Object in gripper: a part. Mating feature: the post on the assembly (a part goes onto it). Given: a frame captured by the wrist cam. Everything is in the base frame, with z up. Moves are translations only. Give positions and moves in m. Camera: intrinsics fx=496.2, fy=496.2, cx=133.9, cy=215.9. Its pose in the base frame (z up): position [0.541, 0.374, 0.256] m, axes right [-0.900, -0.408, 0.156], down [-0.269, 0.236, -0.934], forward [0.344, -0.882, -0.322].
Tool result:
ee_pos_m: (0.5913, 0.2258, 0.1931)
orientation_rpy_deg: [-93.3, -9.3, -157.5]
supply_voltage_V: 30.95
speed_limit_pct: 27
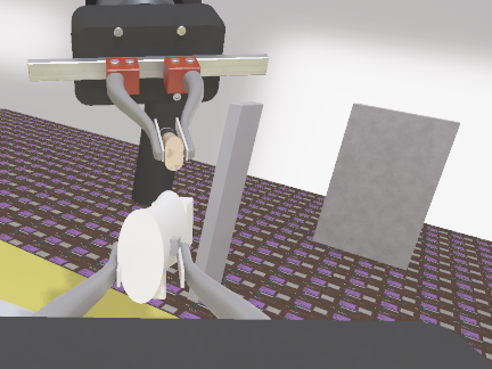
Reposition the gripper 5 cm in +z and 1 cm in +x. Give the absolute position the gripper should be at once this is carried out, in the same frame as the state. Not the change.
(0.6013, 0.2258, 0.2431)
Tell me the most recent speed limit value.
27%
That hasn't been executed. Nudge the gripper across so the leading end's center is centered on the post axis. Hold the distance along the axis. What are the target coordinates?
(0.5977, 0.2249, 0.2187)
